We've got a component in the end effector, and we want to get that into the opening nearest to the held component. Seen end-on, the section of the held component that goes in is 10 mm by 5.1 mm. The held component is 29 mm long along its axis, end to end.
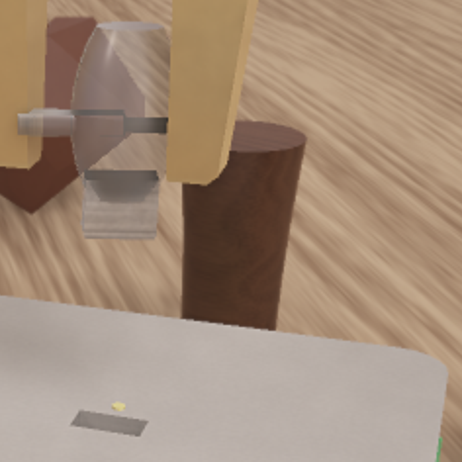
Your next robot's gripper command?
Turn the component 18° clockwise, as seen from its rear end. Then guide it straight in.
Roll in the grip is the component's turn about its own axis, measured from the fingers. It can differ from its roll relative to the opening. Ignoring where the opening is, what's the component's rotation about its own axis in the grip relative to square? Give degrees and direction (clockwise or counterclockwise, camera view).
18° counterclockwise
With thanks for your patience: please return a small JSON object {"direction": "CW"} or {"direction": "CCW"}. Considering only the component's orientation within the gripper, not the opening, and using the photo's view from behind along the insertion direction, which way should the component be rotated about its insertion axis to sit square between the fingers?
{"direction": "CW"}
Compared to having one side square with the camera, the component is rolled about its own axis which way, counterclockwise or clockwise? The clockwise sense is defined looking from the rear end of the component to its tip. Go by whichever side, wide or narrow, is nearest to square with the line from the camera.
Counterclockwise
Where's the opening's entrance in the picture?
(109, 423)
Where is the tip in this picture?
(118, 233)
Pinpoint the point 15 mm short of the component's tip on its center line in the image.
(124, 129)
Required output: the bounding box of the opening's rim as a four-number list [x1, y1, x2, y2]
[69, 410, 148, 436]
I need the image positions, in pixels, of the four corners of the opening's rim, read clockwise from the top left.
(80, 410), (148, 420), (139, 436), (69, 425)
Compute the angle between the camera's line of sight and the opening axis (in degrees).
64
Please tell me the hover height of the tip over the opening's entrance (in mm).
29.5
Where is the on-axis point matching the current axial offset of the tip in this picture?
(118, 233)
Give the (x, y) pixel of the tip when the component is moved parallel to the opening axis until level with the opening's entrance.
(109, 423)
